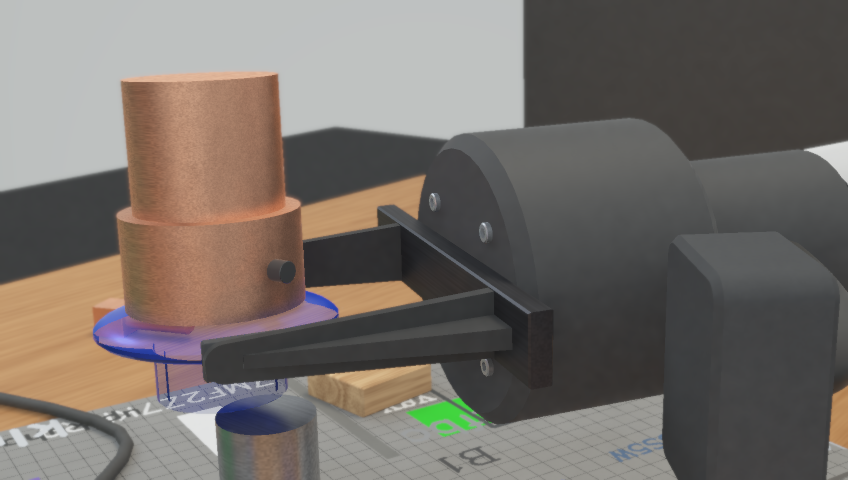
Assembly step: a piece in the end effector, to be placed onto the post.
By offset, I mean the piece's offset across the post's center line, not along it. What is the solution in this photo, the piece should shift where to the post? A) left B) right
B

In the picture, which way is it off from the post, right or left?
left

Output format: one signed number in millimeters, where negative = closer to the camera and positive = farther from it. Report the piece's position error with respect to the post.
3.8

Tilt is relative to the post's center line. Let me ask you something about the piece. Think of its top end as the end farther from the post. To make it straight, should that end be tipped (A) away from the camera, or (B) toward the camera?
B
